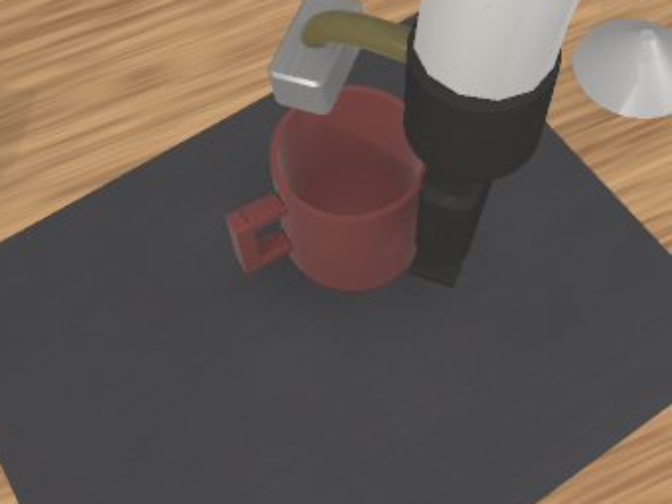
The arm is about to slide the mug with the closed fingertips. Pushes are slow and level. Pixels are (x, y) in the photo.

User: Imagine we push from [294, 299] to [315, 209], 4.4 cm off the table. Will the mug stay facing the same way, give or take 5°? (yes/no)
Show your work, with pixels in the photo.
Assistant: In the photo, it goes mostly up.
The center of mass is at [341, 201]. Projected to the push's height, it's at [341, 192].
The push's line passes left of the center of mass.
Pushing up, left of the center of mass, turns it clockwise.
Answer: no
